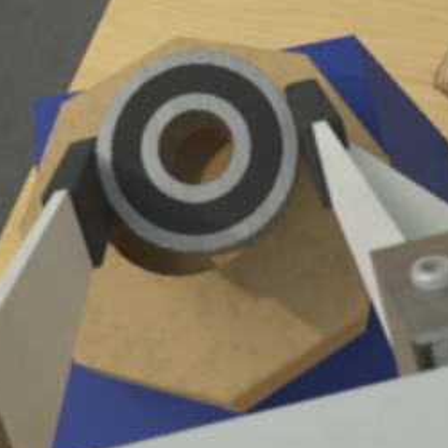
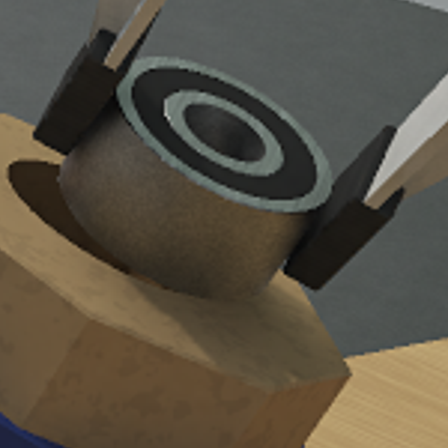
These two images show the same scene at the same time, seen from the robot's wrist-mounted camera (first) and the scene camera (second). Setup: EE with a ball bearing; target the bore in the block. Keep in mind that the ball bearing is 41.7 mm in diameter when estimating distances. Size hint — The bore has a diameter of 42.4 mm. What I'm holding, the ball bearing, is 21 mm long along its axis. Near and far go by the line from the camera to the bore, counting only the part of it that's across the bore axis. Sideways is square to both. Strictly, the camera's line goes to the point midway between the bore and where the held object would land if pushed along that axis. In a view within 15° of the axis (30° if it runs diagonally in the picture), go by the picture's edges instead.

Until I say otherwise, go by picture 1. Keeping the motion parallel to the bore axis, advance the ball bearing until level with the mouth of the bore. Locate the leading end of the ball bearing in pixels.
(211, 170)

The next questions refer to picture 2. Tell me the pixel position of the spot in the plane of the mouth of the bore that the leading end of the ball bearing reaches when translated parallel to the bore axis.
(151, 243)

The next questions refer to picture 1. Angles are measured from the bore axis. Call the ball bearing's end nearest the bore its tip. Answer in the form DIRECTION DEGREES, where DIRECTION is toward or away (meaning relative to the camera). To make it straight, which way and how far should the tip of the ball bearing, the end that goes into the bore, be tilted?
toward 12

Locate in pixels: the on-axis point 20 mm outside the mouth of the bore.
(164, 153)

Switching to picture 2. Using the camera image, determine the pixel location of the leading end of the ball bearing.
(165, 220)

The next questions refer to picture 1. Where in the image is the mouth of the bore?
(182, 185)

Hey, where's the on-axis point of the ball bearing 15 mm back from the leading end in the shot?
(199, 151)

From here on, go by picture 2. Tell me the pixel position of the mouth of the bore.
(113, 225)

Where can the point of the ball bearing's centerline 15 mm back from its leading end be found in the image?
(208, 156)

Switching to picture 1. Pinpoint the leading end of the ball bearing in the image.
(208, 162)

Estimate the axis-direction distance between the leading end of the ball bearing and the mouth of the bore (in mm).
5.0 mm

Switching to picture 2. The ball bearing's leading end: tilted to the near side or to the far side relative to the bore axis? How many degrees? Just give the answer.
far side, 12 degrees

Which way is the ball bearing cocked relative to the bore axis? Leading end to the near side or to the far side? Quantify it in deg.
far side, 12 degrees
